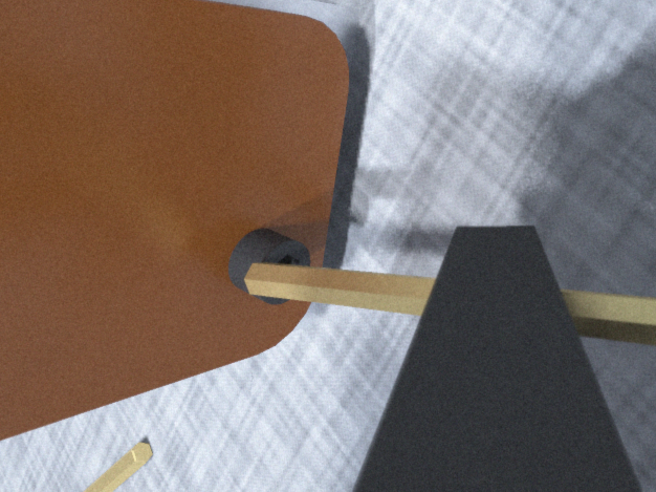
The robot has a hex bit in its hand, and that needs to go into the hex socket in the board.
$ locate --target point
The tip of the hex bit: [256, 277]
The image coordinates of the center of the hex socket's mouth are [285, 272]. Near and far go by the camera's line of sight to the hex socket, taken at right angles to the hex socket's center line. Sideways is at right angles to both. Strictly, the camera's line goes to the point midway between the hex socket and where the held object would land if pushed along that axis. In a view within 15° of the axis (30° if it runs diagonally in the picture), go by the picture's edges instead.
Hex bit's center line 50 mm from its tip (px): [594, 314]
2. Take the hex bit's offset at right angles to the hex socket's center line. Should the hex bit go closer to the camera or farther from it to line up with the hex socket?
Farther
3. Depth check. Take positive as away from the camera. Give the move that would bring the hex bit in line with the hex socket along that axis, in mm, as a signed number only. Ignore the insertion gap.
+4.9
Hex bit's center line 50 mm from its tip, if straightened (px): [584, 440]
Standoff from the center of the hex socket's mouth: 0.6 mm
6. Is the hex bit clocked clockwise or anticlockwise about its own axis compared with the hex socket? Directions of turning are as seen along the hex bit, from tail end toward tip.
Anticlockwise
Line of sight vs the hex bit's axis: 40 deg
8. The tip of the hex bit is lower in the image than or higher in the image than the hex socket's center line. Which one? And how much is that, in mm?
Lower, 2.2 mm
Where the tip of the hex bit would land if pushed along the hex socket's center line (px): [254, 276]
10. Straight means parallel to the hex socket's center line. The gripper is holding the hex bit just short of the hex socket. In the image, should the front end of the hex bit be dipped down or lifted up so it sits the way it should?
up
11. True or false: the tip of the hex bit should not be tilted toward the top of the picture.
False
